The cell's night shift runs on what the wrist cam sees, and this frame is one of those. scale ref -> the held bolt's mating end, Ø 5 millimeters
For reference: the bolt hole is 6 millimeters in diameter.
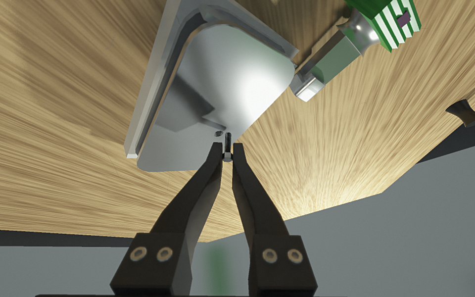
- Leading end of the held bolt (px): (228, 133)
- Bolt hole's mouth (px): (218, 133)
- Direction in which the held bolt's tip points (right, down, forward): [0.01, -0.89, 0.45]
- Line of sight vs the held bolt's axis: 58.7°
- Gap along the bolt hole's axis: 2.9 mm
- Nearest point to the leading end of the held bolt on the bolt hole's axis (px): (219, 136)
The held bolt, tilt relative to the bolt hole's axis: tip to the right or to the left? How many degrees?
20.1° right
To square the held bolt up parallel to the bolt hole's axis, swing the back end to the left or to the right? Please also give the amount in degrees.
20.1° right
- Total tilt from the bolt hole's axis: 20.1°
